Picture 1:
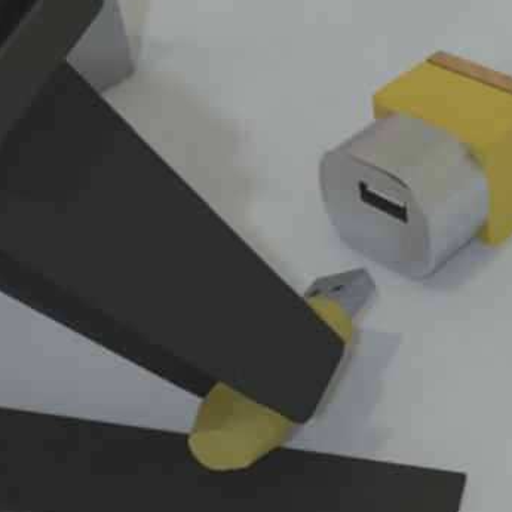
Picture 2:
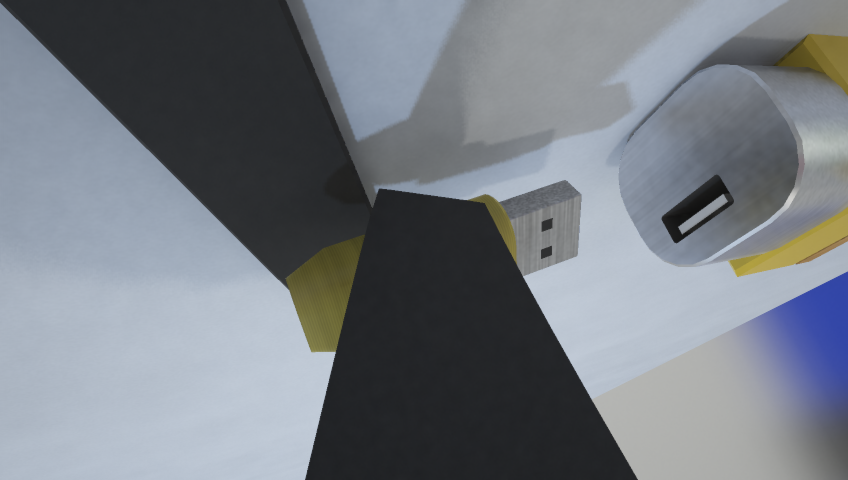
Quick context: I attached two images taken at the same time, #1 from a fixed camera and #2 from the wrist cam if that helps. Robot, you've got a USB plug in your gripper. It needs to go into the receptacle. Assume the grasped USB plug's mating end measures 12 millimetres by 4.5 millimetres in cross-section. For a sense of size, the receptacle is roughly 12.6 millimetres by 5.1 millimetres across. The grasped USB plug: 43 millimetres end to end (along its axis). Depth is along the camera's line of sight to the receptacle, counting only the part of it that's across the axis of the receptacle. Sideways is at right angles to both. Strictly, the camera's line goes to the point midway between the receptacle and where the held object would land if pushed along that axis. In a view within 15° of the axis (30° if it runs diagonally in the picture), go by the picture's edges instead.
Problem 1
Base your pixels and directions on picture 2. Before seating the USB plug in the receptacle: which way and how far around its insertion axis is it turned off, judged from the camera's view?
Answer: counterclockwise 27°
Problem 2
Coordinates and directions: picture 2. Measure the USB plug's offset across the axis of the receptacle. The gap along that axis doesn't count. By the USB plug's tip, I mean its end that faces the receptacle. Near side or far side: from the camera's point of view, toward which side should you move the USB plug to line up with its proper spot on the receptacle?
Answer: Near side
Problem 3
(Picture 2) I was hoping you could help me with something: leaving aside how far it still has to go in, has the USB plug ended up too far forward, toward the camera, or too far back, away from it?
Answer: back
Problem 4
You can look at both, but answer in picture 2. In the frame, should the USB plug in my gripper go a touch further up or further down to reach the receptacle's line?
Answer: down
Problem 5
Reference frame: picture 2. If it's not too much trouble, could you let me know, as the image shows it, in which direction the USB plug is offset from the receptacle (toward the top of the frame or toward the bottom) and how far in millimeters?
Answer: Toward the top of the frame, 1.2 mm
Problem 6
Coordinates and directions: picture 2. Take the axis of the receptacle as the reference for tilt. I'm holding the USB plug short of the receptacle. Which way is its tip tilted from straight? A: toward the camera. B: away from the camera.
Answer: A
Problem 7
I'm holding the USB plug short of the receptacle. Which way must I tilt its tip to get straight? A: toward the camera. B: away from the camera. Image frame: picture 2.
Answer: B
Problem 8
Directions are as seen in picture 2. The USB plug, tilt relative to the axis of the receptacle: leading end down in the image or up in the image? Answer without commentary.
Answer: up
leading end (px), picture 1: (346, 282)
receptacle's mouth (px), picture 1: (382, 201)
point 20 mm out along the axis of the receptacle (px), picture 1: (308, 257)
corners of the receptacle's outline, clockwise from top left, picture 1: (358, 179), (405, 202), (408, 223), (360, 200)
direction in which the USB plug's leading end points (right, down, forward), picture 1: [0.39, -0.44, 0.81]
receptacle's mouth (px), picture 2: (695, 210)
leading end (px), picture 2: (572, 218)
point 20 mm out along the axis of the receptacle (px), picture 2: (597, 223)
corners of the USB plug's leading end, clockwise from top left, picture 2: (565, 178), (582, 194), (578, 256), (563, 240)
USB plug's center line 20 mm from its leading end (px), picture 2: (451, 261)
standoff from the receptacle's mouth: 17.5 mm
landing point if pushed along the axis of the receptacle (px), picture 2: (654, 208)
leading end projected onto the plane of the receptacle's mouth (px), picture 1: (409, 232)
